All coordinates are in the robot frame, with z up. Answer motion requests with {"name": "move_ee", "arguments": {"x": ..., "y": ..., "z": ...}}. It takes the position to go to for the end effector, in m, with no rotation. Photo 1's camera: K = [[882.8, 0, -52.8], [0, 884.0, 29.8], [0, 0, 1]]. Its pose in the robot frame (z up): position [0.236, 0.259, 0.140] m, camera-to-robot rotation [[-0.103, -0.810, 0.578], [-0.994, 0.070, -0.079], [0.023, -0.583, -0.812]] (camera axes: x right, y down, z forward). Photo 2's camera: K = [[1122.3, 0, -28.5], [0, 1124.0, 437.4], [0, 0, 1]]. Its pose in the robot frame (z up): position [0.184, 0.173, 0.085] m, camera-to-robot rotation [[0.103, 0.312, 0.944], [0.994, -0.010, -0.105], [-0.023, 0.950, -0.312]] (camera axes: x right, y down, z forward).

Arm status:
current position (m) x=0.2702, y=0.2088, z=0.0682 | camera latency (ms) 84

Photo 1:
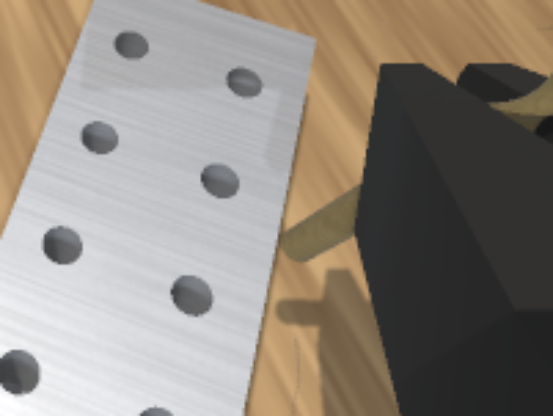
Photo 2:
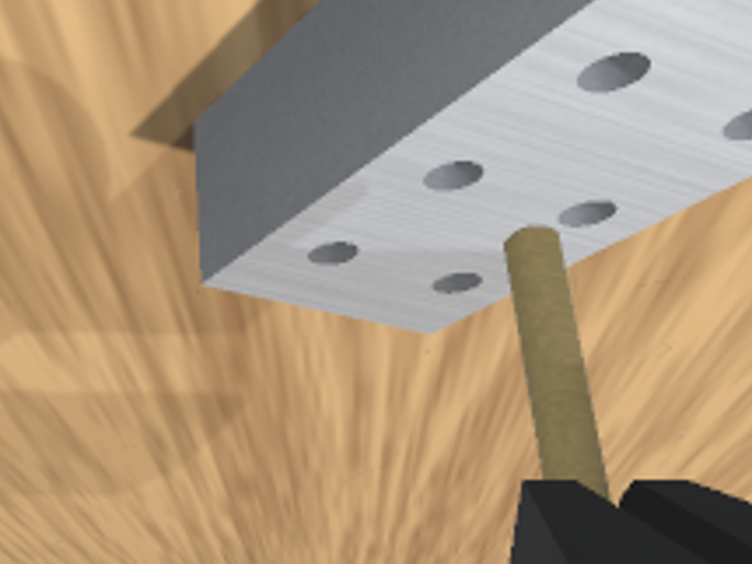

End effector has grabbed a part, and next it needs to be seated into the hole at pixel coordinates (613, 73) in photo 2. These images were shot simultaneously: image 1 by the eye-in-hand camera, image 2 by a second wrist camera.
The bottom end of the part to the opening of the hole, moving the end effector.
{"name": "move_ee", "arguments": {"x": 0.2704, "y": 0.2177, "z": 0.0525}}
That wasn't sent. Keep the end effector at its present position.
{"name": "move_ee", "arguments": {"x": 0.2702, "y": 0.2088, "z": 0.0682}}
